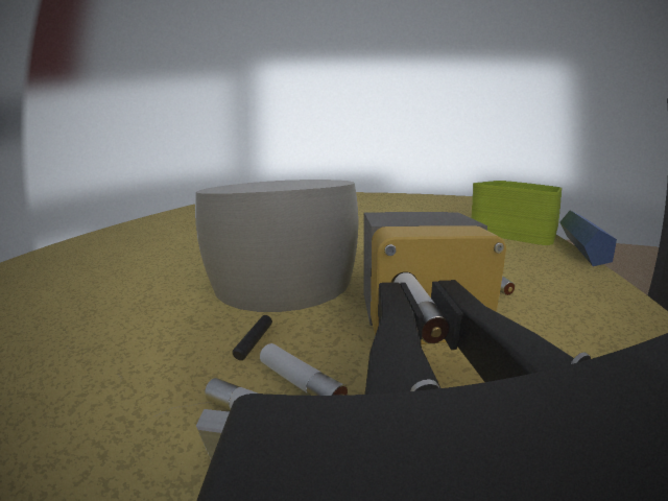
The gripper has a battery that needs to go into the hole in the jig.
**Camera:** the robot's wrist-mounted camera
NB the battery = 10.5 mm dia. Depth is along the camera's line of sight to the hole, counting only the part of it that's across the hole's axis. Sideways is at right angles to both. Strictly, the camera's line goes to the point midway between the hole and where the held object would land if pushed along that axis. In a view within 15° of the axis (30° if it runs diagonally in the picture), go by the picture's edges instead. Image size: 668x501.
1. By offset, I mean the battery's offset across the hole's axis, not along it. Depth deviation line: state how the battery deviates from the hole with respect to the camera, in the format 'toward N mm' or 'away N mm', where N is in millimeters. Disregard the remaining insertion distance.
toward 1.4 mm

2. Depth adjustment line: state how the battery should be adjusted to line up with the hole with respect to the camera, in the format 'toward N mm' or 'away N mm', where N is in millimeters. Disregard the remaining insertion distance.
away 1.4 mm

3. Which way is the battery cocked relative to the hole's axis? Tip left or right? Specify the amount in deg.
Left, 2 degrees

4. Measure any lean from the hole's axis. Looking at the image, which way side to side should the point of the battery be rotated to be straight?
Right
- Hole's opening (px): (404, 285)
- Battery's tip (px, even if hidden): (404, 283)
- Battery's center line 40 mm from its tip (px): (431, 325)
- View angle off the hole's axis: 26 degrees
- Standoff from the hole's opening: 1.6 mm
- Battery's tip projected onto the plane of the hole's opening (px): (404, 282)
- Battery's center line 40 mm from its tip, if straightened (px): (428, 327)
